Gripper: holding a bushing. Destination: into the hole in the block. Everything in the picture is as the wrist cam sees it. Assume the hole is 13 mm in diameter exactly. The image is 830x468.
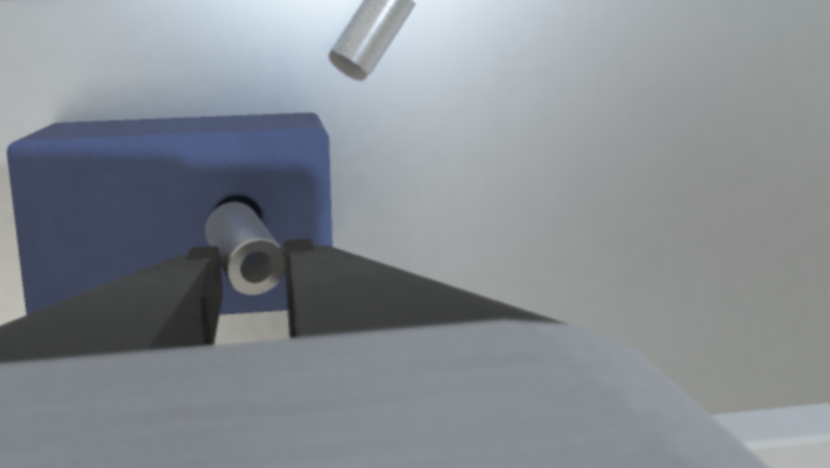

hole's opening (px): [237, 221]
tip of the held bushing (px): [232, 227]
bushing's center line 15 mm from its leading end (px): [247, 252]
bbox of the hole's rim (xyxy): [210, 195, 263, 246]
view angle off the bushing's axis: 25 deg
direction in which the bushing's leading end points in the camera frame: [-0.37, -0.27, 0.89]
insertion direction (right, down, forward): [-0.10, -0.19, 0.98]
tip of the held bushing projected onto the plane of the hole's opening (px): [233, 218]
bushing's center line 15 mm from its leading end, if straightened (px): [228, 248]
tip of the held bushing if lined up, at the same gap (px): [235, 230]

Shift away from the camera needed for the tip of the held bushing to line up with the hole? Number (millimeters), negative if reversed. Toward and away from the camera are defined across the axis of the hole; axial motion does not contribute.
0.5

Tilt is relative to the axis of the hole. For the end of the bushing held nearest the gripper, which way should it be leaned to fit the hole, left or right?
left

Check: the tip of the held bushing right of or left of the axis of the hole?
left

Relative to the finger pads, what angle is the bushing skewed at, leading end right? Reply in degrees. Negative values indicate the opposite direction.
-16

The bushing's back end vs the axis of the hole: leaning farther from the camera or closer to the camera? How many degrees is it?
2 deg farther
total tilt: 17 deg
